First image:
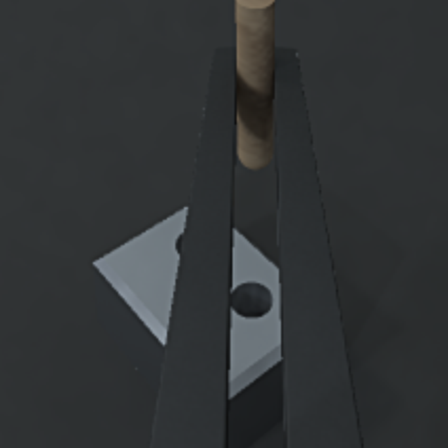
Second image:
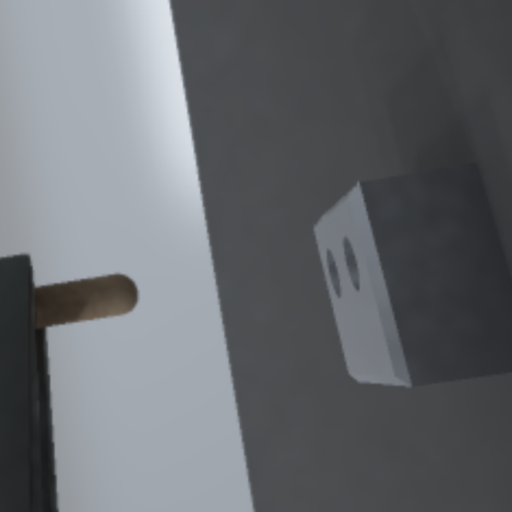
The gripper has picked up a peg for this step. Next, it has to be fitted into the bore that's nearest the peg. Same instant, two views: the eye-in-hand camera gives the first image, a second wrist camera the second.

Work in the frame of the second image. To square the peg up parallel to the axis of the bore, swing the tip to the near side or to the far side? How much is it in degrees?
0°
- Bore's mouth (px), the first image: [251, 299]
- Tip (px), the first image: [255, 164]
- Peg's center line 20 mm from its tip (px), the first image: [255, 82]
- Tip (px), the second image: [138, 291]
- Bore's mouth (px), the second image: [351, 263]
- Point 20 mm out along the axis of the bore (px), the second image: [234, 282]
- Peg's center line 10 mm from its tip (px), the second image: [81, 300]
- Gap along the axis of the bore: 36.5 mm
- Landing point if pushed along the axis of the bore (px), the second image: [350, 257]
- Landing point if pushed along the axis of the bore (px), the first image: [255, 297]
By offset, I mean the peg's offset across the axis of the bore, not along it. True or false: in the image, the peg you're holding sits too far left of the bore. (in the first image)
False
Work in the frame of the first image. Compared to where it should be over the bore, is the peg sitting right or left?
right
